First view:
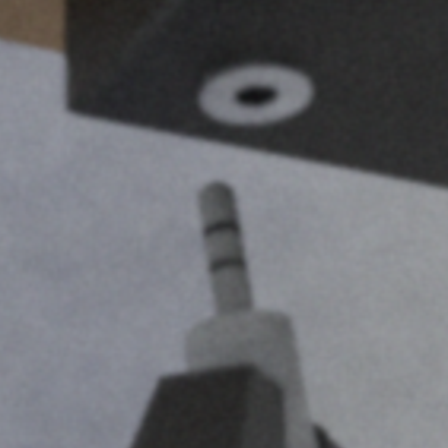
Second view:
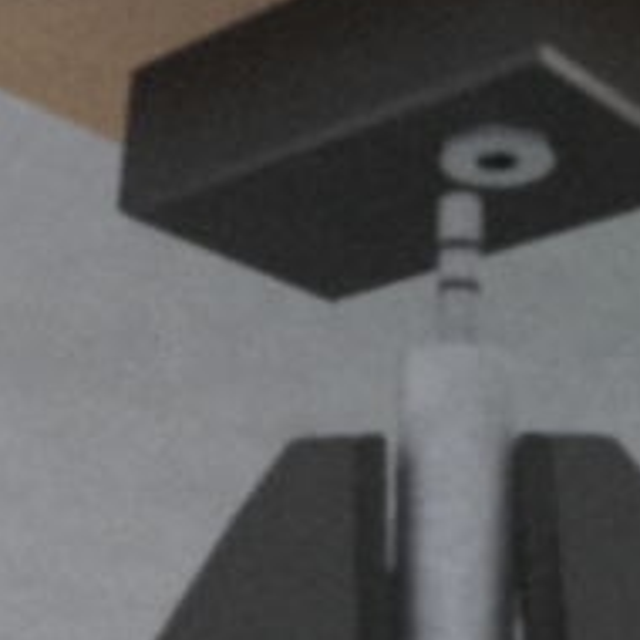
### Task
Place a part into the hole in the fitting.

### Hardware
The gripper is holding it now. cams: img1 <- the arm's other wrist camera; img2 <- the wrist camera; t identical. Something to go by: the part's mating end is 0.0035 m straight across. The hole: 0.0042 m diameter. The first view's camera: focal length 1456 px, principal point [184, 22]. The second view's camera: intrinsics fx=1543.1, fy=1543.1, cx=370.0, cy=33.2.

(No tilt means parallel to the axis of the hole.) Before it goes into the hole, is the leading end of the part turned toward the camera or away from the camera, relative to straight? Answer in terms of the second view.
toward

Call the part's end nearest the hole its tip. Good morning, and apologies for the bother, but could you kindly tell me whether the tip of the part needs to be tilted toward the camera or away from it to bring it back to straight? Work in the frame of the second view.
Away

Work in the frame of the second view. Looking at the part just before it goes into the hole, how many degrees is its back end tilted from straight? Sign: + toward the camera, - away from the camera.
-4°

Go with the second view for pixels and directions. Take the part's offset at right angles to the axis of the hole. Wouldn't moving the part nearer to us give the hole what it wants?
No

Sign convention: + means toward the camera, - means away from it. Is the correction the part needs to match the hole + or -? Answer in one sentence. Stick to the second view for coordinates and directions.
The correction is -.

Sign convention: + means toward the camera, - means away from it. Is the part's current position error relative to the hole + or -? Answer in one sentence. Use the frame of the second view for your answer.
The error is +.

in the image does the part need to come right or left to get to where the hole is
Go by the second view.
right

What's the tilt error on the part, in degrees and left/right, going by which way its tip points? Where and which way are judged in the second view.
2° right

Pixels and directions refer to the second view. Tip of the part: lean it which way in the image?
Left
